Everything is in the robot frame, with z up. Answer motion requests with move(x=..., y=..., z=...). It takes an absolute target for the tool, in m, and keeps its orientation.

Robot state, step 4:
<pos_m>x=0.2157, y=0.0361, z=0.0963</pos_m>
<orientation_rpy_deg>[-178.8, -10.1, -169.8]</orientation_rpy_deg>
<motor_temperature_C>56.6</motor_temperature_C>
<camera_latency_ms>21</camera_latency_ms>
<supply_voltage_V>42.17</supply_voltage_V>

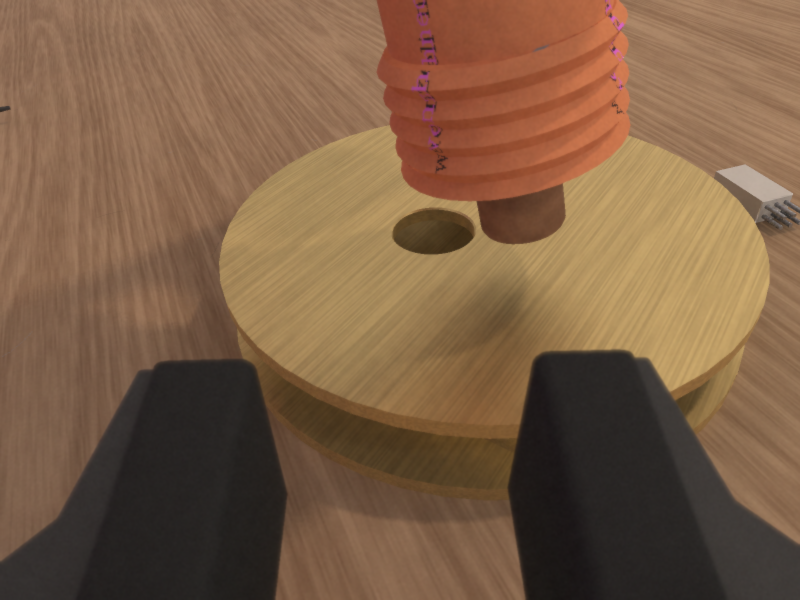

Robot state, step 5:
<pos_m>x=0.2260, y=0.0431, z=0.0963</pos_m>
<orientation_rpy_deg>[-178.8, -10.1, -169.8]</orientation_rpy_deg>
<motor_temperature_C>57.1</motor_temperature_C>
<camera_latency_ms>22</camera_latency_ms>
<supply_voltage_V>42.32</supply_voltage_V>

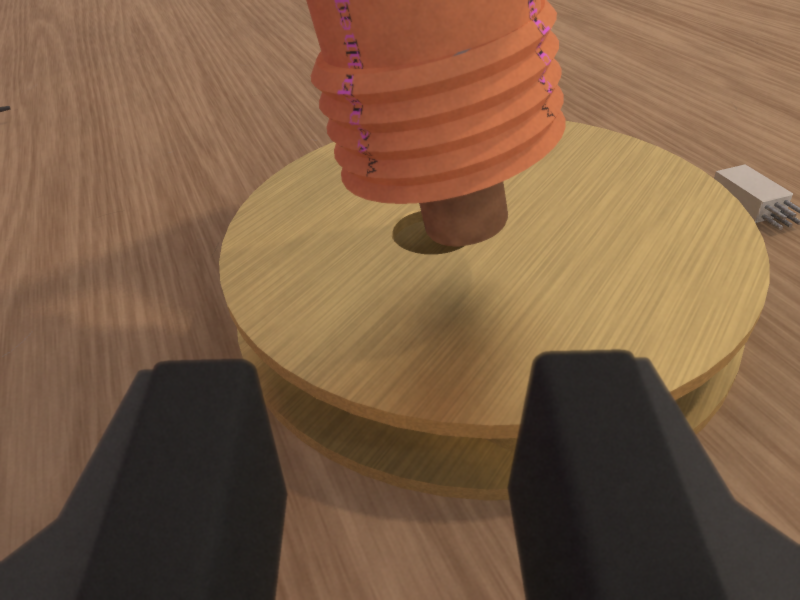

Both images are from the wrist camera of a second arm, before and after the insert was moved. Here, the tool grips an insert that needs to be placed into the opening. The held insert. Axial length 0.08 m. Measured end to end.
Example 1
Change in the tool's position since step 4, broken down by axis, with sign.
x=0.0103, y=0.0070, z=0.0000
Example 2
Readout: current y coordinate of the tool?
0.0431 m
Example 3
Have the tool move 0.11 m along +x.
move(x=0.3360, y=0.0431, z=0.0963)
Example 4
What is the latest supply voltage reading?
42.32 V
